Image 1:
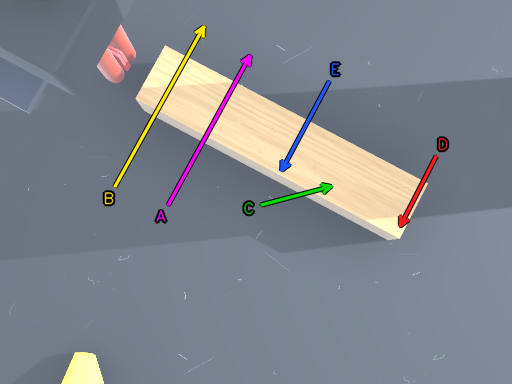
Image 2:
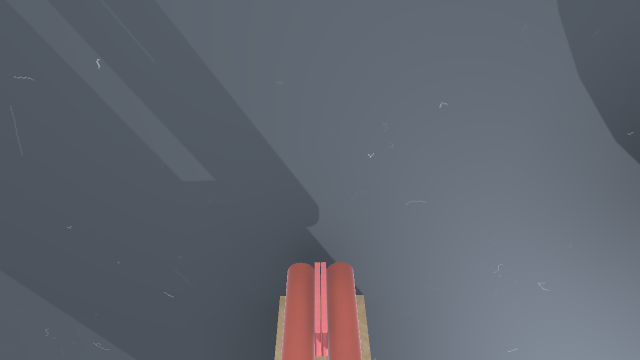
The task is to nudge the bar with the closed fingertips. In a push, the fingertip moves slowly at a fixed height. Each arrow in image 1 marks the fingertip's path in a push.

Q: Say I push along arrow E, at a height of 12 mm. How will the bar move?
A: It slides, and turns clockwise by about 25° (seen from above).
